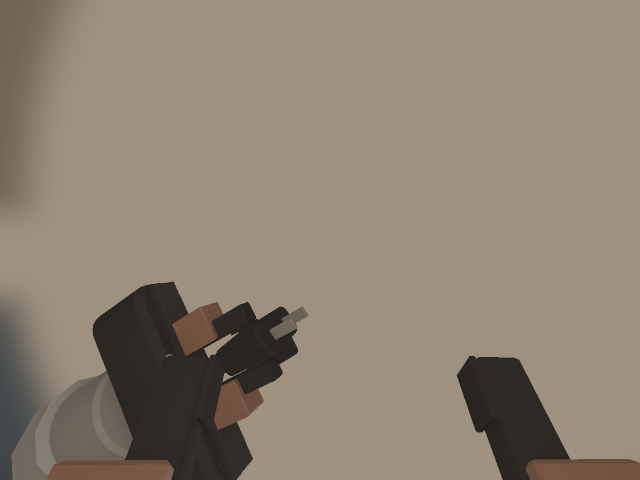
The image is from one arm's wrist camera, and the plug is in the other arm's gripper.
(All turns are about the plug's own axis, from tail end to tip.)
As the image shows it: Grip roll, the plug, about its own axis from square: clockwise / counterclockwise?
counterclockwise

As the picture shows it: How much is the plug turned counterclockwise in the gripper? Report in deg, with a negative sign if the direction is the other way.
+10.9

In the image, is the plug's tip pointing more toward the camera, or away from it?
toward

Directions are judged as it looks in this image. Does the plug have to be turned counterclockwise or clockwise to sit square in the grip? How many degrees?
10.9° clockwise
